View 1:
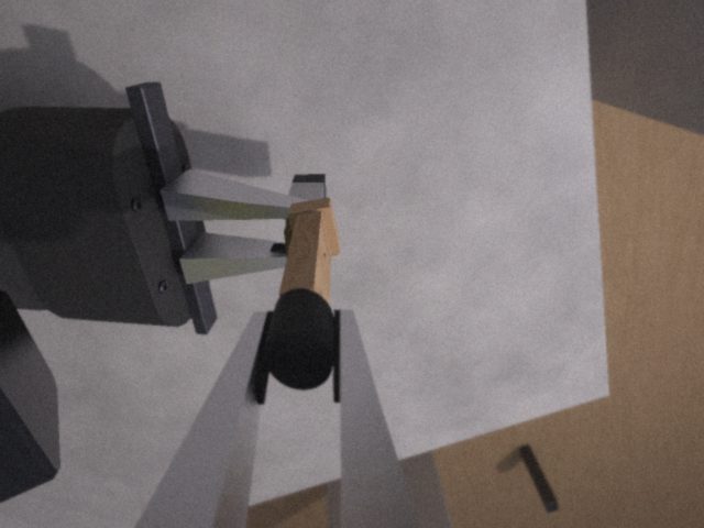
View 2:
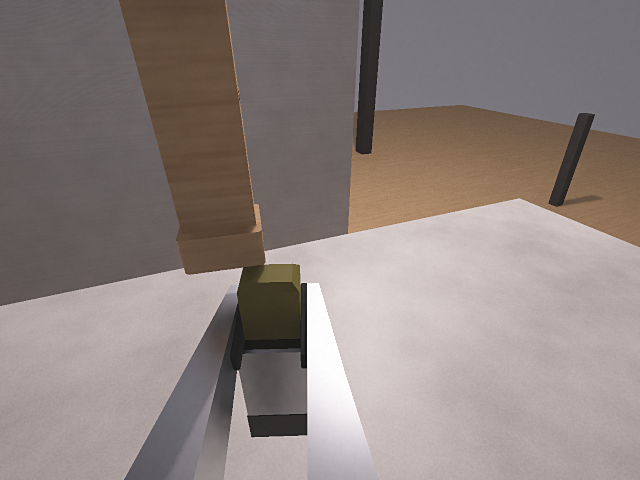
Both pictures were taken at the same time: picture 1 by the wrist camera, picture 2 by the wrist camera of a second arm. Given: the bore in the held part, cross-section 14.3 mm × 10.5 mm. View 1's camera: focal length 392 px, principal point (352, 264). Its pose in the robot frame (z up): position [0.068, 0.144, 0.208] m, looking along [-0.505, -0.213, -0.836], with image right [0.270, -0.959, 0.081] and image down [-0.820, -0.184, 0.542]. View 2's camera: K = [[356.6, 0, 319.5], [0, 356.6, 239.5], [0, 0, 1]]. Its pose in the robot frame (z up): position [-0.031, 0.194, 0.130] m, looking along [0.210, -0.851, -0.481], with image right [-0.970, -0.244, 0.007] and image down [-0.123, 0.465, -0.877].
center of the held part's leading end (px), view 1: (315, 223)
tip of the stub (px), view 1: (297, 249)
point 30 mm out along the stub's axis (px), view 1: (286, 300)
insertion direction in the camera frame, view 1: [0.00, -0.53, 0.85]
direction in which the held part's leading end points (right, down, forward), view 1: [-0.03, -0.51, 0.86]
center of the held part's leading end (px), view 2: (227, 253)
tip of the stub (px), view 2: (269, 272)
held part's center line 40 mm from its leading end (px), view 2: (189, 65)
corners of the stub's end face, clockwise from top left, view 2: (248, 264), (292, 263), (291, 281), (244, 282)
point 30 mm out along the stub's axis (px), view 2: (255, 138)
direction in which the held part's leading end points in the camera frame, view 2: [0.03, 0.85, 0.53]
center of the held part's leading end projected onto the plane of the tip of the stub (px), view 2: (227, 255)
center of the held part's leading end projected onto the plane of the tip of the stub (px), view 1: (315, 223)

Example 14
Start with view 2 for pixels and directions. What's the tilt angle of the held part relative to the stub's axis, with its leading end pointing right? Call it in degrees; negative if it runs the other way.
1

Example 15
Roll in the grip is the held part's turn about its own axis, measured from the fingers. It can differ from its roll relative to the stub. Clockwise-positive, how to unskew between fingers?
+9°

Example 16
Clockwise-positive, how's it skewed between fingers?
-9°

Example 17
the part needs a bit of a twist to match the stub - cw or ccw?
cw

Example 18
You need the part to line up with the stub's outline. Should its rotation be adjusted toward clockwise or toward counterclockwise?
It should be adjusted toward clockwise.

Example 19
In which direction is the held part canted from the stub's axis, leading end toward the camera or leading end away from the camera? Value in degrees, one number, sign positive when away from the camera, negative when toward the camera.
-2

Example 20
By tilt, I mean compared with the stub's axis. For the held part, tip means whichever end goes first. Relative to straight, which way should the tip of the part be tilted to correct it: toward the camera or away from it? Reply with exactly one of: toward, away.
away

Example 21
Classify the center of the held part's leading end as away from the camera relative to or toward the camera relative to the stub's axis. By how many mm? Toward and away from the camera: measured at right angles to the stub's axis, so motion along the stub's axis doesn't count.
away, 9.2 mm

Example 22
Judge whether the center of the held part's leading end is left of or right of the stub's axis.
left
